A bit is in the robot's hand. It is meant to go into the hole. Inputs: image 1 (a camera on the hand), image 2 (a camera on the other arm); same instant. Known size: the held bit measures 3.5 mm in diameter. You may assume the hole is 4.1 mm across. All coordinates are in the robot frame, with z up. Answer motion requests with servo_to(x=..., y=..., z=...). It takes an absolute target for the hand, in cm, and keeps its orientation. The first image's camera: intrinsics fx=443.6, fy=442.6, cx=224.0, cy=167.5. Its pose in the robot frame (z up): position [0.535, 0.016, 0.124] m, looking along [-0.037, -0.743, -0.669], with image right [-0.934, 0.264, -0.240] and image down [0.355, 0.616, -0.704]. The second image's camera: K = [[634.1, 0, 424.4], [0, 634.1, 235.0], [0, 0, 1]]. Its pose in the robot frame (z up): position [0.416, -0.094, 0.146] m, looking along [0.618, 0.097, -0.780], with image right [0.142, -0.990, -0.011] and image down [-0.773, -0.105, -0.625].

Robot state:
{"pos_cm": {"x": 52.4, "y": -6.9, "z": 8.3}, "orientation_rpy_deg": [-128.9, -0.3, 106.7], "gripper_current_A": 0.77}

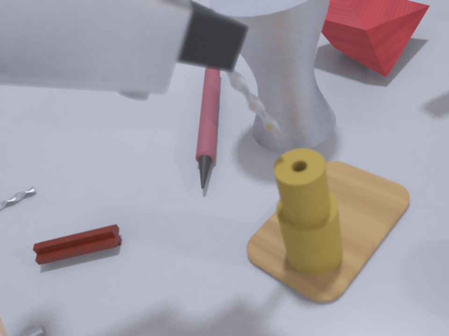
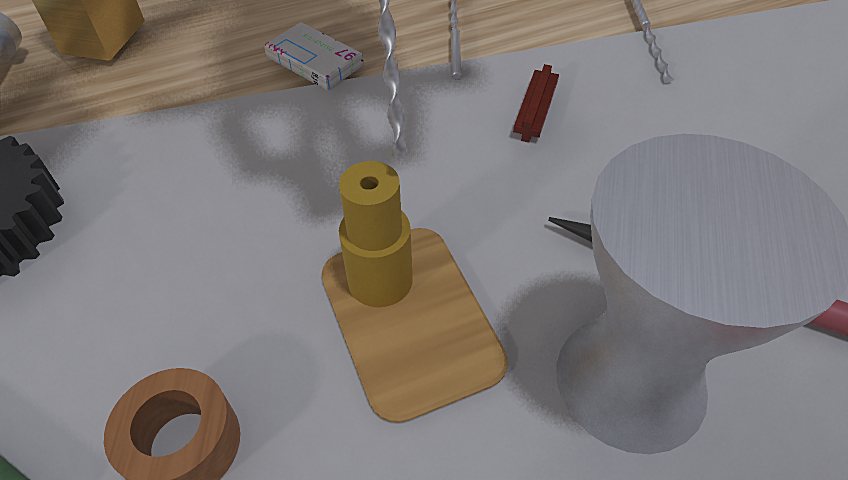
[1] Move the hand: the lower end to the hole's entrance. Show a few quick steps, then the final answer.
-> Now at {"x": 52.4, "y": -6.9, "z": 8.3}
Move by {"x": -0.2, "y": 0.7, "z": -0.7}
x: 52.4 - 0.2 = 52.2
y: -6.9 + 0.7 = -6.2
z: 8.3 - 0.7 = 7.6
So: servo_to(x=52.2, y=-6.2, z=7.6)

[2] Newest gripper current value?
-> 0.77 A

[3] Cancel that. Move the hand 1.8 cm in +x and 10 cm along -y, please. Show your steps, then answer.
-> Now at {"x": 52.4, "y": -6.9, "z": 8.3}
Move by {"x": 1.8, "y": -10.0, "z": 0.0}
x: 52.4 + 1.8 = 54.2
y: -6.9 - 10.0 = -16.9
z: 8.3 + 0.0 = 8.3
So: servo_to(x=54.2, y=-16.9, z=8.3)
